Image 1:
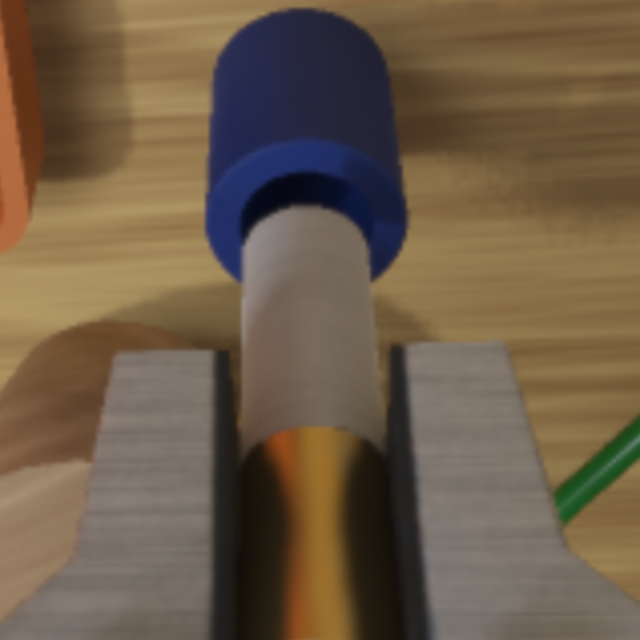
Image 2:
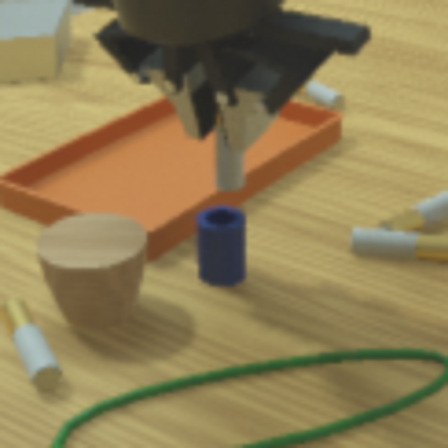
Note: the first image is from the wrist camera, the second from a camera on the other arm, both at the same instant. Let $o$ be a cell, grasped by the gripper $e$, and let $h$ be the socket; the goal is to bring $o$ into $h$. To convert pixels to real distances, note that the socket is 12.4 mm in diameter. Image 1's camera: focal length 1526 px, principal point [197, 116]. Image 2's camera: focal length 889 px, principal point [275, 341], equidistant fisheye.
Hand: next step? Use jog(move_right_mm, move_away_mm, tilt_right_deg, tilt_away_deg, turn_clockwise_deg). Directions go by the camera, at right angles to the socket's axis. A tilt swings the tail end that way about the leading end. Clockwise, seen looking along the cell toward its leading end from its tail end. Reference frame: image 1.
jog(0.2, 5.3, 0, 0, 0)
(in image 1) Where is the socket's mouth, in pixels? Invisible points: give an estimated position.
[306, 226]
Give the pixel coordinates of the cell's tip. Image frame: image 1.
[305, 254]
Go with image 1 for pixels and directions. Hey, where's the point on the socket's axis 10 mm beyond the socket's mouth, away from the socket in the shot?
[309, 295]
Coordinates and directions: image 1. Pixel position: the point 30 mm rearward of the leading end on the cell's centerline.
[316, 526]
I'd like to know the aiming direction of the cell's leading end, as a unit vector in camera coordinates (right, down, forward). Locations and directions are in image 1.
[0.04, -0.54, 0.84]
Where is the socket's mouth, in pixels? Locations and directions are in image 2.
[221, 217]
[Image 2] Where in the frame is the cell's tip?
[229, 185]
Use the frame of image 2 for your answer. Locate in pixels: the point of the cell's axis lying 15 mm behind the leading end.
[229, 148]
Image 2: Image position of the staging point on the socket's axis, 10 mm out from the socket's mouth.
[221, 193]
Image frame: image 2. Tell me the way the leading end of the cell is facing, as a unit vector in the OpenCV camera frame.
[-0.02, 0.81, 0.59]
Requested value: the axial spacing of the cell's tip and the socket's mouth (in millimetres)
11.0 mm
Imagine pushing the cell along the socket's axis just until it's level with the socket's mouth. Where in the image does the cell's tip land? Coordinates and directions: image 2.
[229, 211]
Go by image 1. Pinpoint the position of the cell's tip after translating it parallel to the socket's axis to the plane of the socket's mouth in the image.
[302, 179]
